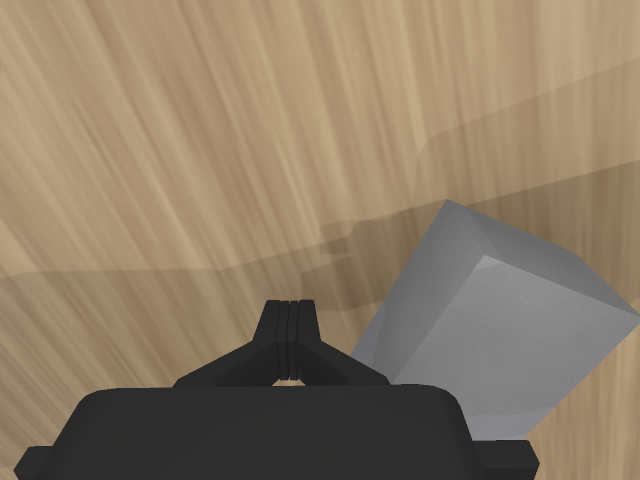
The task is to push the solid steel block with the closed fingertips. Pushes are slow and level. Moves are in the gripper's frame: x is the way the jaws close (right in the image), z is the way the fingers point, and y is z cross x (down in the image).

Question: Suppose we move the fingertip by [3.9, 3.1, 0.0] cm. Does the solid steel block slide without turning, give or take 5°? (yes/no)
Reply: no
